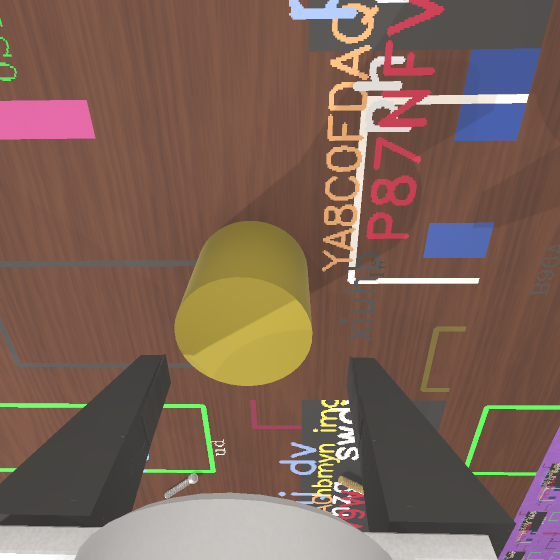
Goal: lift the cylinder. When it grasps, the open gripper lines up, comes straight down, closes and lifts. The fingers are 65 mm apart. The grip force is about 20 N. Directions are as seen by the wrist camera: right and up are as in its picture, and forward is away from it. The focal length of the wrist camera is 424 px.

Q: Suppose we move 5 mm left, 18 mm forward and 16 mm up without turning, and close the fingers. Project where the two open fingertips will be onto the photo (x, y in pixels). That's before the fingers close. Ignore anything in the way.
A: (167, 320) and (328, 321)

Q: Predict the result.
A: It's held firmly, and lifts cleanly.

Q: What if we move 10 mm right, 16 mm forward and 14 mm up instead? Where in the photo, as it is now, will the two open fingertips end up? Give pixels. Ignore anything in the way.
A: (204, 325) and (366, 327)

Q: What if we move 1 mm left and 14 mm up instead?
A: (164, 329) and (343, 331)

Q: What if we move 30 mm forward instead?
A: (187, 353) and (336, 355)

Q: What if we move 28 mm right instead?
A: (245, 368) and (425, 370)

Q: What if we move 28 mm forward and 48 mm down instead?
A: (185, 466) and (337, 469)

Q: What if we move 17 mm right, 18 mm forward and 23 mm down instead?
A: (223, 416) and (383, 418)

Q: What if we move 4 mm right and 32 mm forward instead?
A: (195, 353) and (344, 355)
